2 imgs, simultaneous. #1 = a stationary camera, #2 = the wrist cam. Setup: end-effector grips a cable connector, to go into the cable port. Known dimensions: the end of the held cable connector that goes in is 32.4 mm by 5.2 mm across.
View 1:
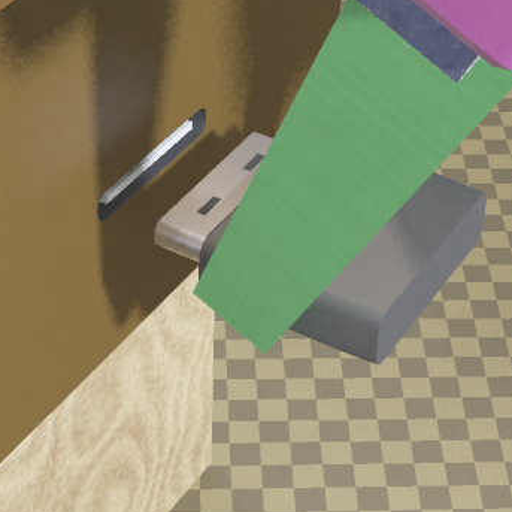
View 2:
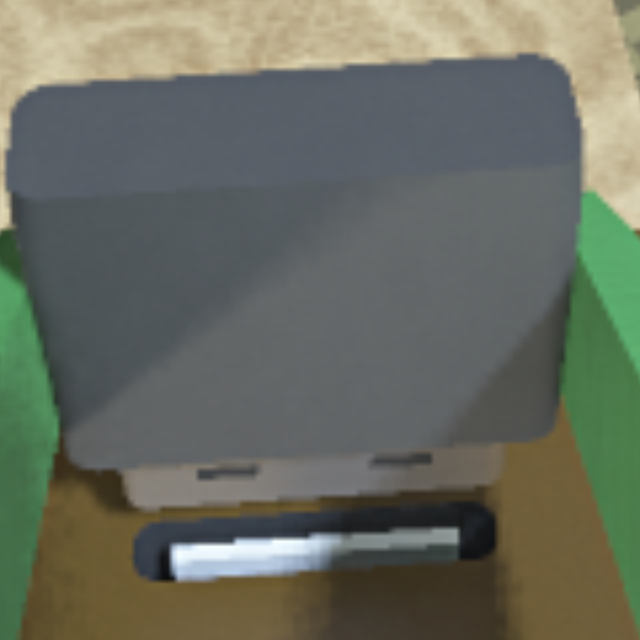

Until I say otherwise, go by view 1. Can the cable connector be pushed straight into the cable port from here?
Yes. It's lined up and straight, so push it straight in.
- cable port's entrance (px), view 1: (154, 163)
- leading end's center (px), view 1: (206, 186)
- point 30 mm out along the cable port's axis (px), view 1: (305, 223)
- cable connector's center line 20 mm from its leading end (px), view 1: (309, 226)
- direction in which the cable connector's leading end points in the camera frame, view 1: [-0.86, -0.34, 0.38]
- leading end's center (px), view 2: (314, 472)
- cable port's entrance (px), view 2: (315, 540)
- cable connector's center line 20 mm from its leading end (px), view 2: (306, 329)
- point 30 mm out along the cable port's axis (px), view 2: (303, 337)
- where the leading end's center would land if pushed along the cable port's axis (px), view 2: (318, 538)
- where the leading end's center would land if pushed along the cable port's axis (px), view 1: (153, 164)
